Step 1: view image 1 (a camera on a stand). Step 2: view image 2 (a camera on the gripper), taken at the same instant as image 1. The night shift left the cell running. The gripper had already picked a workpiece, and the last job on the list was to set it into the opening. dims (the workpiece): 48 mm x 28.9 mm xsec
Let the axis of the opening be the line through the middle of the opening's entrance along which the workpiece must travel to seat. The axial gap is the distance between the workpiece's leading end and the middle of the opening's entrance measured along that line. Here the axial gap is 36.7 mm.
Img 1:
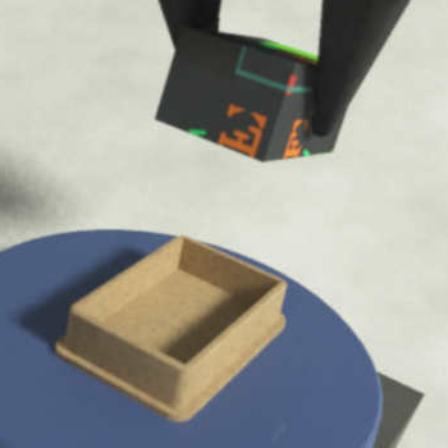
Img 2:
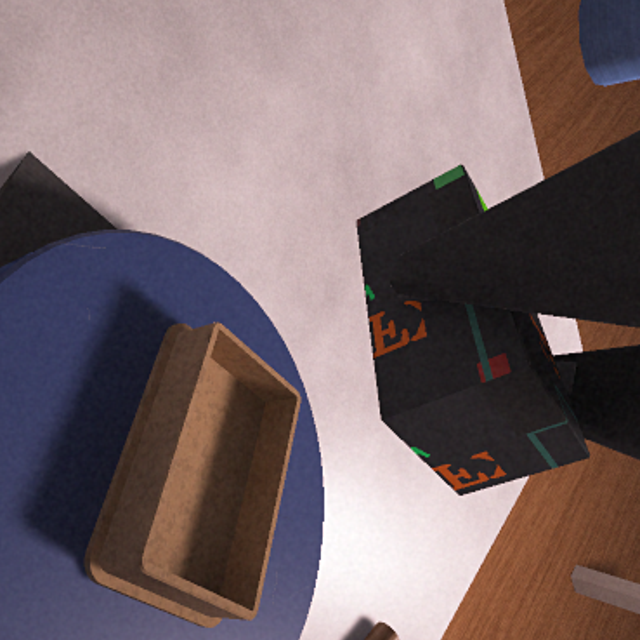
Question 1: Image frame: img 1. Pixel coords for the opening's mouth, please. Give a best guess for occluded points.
(184, 294)
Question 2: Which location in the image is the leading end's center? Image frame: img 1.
(248, 137)
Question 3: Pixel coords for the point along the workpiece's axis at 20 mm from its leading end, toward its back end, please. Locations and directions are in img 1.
(273, 60)
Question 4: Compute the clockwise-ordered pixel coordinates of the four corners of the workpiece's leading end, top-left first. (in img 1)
(153, 119), (237, 117), (332, 153), (263, 163)
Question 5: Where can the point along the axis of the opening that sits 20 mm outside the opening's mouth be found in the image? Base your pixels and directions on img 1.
(198, 223)
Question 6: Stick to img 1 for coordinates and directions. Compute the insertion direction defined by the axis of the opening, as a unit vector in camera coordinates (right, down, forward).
[-0.15, 0.91, 0.39]
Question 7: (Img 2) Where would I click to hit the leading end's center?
(403, 350)
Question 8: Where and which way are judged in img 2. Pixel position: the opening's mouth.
(235, 465)
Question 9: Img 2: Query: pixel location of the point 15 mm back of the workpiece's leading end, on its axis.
(479, 318)
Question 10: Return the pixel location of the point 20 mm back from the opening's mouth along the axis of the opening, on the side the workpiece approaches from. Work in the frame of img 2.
(315, 457)
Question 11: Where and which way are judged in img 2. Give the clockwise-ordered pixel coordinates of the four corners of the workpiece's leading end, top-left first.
(355, 220), (419, 303), (458, 496), (380, 420)
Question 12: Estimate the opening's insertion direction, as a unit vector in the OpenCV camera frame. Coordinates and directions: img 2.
[-0.79, 0.20, 0.58]
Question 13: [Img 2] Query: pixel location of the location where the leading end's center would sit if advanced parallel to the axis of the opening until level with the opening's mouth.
(254, 380)
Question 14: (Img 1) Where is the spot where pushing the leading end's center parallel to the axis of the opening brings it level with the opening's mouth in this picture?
(220, 263)
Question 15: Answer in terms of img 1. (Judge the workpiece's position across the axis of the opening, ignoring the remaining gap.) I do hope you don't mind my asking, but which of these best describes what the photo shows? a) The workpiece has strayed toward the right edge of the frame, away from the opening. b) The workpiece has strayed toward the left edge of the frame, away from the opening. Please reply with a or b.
a
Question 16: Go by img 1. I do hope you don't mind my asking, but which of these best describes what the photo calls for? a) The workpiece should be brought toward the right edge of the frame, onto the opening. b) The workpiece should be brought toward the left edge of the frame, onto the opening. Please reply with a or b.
b
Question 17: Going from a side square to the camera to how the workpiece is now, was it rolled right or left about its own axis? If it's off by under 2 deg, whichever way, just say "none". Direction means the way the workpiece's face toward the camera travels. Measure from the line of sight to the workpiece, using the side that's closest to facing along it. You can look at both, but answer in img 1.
Left
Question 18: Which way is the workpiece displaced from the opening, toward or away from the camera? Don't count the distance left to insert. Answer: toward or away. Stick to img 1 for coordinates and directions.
away
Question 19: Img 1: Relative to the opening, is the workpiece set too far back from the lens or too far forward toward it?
Too far back from the lens, 19 mm.
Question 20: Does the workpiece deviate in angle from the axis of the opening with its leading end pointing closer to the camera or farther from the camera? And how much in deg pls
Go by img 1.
Closer, 13 deg
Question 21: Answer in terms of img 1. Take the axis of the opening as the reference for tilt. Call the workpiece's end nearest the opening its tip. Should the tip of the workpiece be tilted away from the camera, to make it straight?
Yes
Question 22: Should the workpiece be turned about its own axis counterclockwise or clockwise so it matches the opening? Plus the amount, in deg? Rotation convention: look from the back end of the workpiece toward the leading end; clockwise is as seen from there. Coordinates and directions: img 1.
0 deg
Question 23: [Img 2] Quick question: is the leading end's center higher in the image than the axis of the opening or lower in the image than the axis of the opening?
Higher
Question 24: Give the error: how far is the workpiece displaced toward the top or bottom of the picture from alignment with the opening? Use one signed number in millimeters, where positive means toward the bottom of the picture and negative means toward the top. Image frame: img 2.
-17 mm
